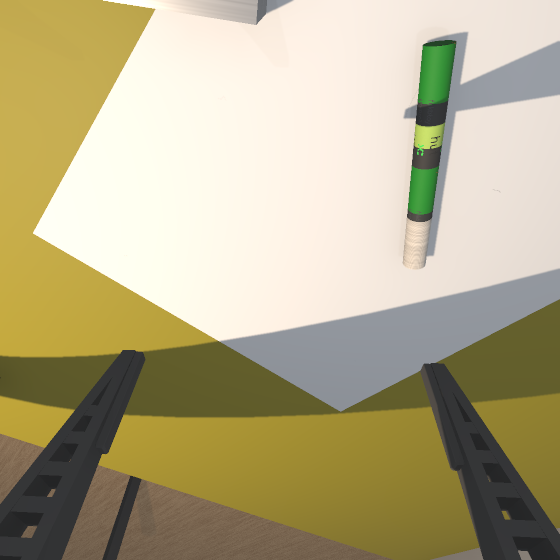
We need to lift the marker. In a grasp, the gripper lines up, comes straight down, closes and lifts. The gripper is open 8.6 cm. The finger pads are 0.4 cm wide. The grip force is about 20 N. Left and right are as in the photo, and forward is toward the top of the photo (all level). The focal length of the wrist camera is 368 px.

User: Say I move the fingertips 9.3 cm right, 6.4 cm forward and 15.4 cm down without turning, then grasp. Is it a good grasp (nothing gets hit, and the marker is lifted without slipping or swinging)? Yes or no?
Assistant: Yes
